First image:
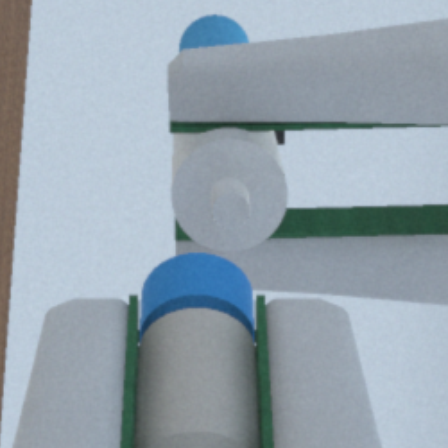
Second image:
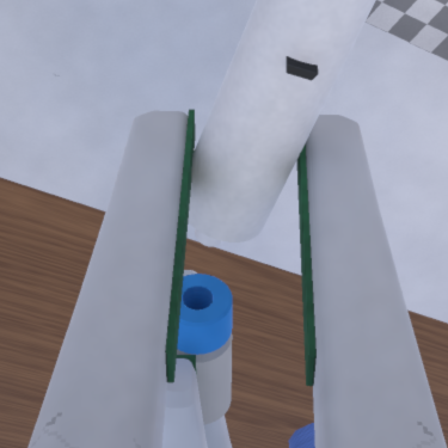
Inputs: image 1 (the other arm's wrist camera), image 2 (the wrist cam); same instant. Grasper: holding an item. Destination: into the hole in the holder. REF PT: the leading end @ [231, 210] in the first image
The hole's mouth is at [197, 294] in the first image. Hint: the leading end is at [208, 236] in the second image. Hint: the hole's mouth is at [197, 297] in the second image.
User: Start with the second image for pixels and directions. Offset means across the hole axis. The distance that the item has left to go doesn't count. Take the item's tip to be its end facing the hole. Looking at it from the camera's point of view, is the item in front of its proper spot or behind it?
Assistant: front
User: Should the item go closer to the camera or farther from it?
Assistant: Farther
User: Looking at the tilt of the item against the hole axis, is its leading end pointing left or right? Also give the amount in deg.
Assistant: left, 18 deg
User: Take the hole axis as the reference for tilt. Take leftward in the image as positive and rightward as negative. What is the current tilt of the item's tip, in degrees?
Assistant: 18°
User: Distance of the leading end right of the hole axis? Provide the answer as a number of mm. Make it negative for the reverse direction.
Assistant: 1.5
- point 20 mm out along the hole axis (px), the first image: [197, 167]
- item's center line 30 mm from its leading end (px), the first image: [223, 136]
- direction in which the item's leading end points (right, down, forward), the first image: [0.01, 0.32, -0.95]
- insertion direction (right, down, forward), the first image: [0.00, 0.60, -0.80]
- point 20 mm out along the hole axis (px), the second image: [195, 189]
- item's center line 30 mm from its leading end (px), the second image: [293, 48]
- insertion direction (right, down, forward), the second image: [-0.01, 0.80, 0.60]
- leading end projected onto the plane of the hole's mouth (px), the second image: [208, 315]
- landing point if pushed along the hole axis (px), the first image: [234, 309]
